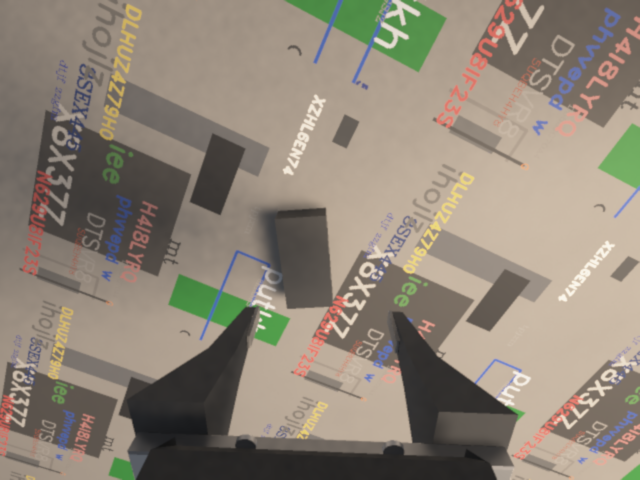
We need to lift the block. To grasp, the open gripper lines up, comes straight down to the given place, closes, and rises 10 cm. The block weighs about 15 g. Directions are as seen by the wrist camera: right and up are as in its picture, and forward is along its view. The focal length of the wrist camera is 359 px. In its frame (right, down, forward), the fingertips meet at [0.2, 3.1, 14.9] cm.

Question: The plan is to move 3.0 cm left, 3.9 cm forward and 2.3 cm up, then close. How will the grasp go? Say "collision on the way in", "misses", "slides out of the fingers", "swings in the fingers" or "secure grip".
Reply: collision on the way in
